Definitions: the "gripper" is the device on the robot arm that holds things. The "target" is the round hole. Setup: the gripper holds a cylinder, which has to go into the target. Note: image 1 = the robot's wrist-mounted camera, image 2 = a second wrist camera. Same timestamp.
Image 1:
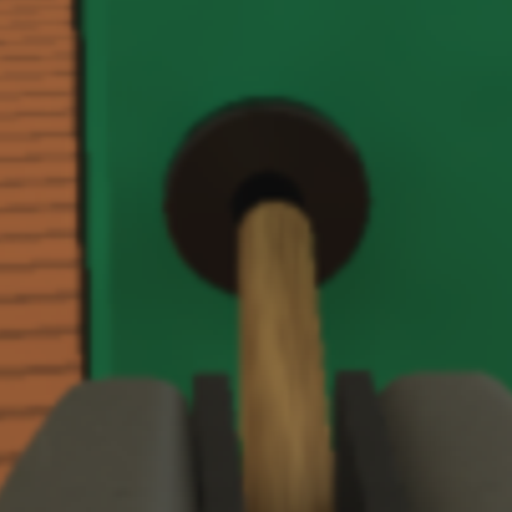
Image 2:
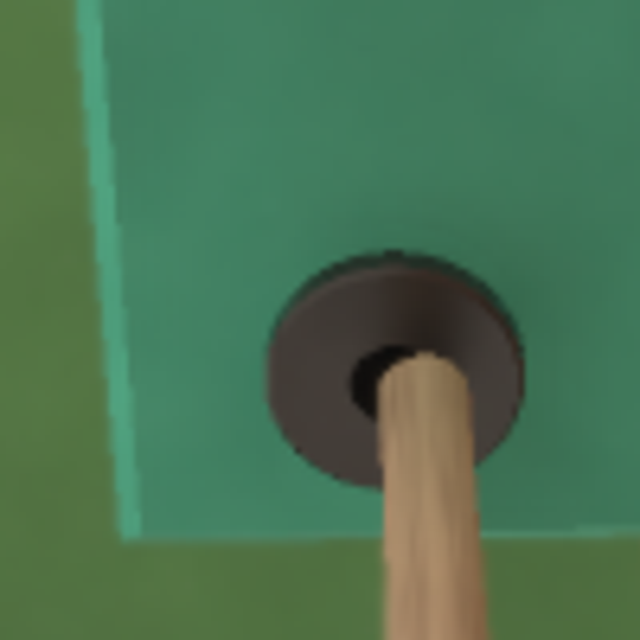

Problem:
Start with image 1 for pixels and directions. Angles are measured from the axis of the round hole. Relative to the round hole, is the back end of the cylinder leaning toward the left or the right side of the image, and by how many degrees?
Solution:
Toward the left side, 3 degrees

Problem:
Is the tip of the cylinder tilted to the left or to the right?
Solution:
The tip is tilted to the right.

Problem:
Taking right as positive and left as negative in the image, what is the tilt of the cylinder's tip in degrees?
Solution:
3°

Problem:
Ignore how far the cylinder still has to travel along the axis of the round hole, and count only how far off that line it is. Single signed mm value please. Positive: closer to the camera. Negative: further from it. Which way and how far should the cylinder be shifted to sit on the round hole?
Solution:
1.8

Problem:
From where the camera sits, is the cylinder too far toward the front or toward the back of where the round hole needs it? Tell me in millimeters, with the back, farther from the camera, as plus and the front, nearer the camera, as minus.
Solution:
+1.8 mm

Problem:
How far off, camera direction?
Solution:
1.8 mm too far from the camera.
